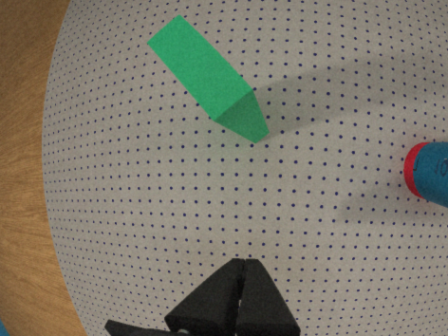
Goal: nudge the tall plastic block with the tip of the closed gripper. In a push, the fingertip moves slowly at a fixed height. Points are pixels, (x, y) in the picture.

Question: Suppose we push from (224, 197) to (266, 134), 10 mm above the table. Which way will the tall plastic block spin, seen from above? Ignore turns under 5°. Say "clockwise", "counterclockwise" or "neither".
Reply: counterclockwise
